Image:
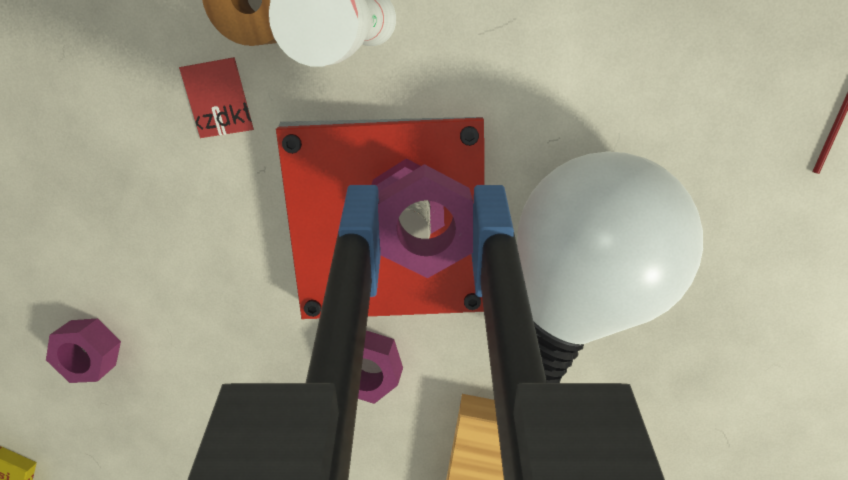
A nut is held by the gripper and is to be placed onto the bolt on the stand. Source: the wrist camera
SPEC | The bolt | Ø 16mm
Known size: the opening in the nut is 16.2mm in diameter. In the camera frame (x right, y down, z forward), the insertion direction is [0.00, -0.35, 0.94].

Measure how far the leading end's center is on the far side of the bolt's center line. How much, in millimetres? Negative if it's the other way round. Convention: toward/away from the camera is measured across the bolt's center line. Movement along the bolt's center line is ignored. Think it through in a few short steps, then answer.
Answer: Leading end at [425, 213], bolt at [405, 233]
Gap along the axis ≈ 7.0 mm
Pushed straight on, it lands at [425, 206]
Its miss has a component of 28.4 px closer to the camera
Scale that way ≈ 3.07 px/mm
Offset = 28.4 / 3.07 = 9.3 mm
Answer: -9.3
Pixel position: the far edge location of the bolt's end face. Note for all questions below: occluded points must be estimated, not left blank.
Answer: [404, 255]
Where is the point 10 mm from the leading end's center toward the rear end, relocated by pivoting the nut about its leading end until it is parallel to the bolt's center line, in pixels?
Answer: [425, 224]
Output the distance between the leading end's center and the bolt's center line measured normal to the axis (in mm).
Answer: 11.0 mm
